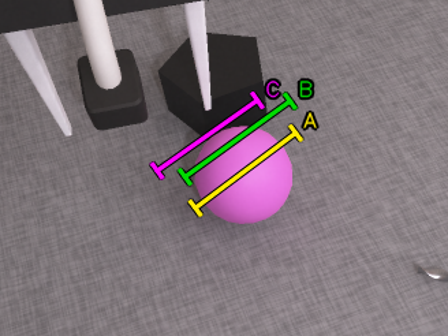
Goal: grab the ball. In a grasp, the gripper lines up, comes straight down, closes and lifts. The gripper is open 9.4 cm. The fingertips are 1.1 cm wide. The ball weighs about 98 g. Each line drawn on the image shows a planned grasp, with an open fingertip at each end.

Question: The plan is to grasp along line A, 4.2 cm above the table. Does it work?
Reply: Yes.
